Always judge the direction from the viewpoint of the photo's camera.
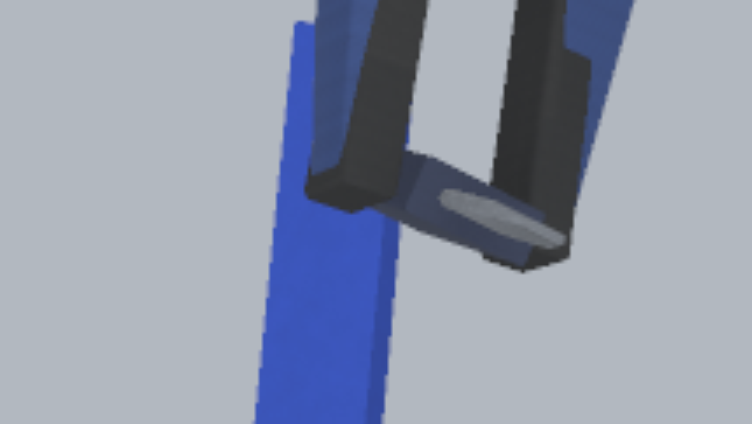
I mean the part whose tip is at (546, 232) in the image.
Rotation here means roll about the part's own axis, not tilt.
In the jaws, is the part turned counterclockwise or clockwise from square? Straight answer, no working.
Clockwise
